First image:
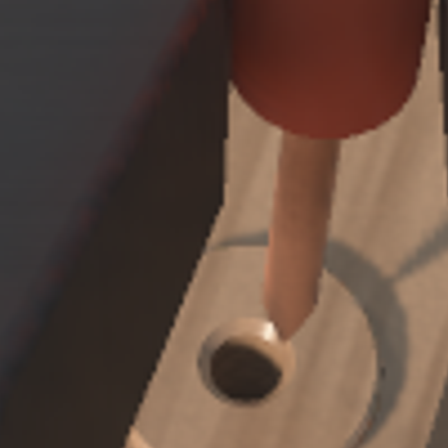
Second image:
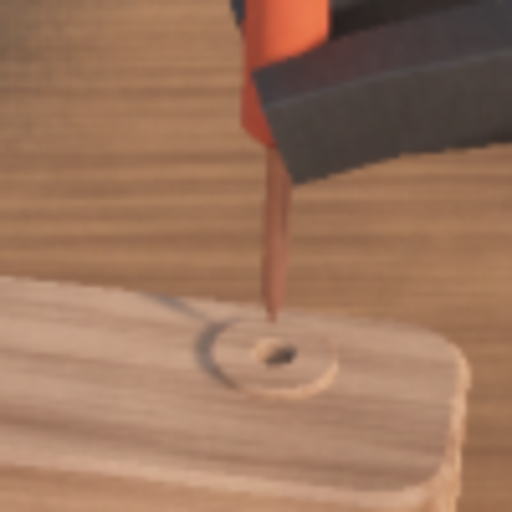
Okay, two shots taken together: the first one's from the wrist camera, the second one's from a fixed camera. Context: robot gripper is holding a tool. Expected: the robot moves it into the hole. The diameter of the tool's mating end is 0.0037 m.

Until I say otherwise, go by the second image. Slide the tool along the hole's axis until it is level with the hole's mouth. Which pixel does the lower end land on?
(271, 341)
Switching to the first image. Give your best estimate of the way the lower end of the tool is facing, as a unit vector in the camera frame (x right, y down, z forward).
[-0.07, 0.70, 0.71]
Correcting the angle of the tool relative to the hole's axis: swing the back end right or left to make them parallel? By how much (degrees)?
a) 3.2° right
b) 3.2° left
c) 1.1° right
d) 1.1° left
b
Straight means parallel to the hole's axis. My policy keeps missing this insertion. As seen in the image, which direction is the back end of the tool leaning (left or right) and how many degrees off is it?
Right, 3.2 degrees
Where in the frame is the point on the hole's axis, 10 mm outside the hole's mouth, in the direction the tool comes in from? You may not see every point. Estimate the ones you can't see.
(246, 286)
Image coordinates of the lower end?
(284, 339)
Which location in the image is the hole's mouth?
(246, 362)
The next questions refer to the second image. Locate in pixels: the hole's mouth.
(274, 352)
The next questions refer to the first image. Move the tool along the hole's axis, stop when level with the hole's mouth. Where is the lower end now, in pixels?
(283, 362)
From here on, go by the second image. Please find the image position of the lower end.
(272, 324)
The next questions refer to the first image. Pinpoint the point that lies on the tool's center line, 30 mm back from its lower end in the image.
(318, 87)
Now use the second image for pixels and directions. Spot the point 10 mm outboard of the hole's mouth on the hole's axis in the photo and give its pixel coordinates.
(277, 295)
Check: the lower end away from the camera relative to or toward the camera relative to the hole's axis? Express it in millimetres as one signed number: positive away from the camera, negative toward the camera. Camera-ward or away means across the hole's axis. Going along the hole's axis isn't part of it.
2
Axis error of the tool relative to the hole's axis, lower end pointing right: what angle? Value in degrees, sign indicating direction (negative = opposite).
0.8
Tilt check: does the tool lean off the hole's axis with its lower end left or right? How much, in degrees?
right, 0.8°
